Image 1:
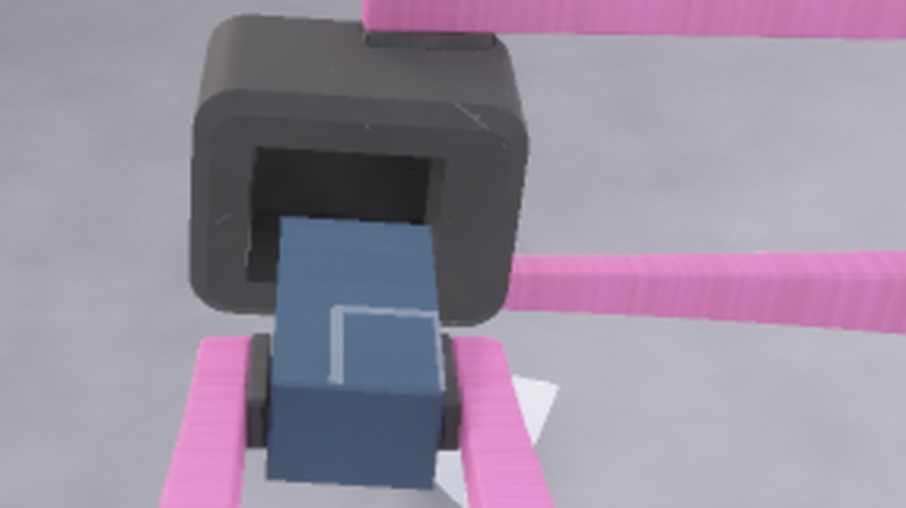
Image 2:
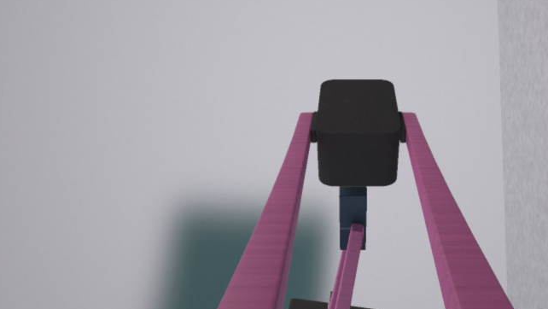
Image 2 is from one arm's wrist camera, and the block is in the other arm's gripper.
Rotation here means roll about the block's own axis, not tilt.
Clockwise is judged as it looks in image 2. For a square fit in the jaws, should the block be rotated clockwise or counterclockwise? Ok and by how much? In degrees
clockwise, 4°

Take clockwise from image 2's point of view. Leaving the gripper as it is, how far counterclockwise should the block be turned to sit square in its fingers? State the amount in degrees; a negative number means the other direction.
-4
